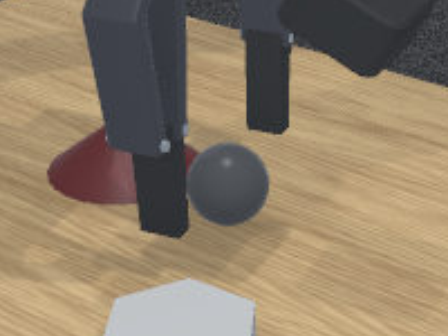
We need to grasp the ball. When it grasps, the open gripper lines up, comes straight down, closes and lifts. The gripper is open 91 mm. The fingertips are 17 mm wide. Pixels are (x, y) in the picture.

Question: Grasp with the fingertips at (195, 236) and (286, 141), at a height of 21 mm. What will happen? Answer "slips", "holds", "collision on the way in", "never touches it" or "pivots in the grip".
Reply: holds
